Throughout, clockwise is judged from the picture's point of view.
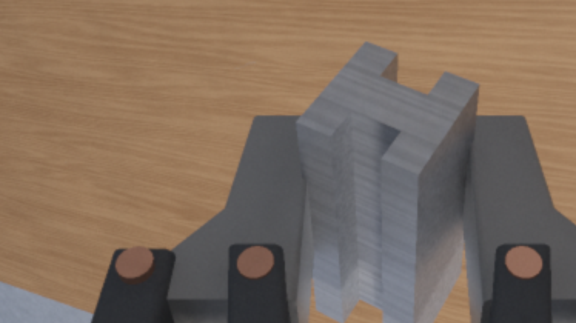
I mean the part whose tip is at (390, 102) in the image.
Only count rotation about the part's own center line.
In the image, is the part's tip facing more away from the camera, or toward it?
Toward
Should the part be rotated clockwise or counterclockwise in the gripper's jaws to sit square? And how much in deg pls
Counterclockwise, 29 degrees
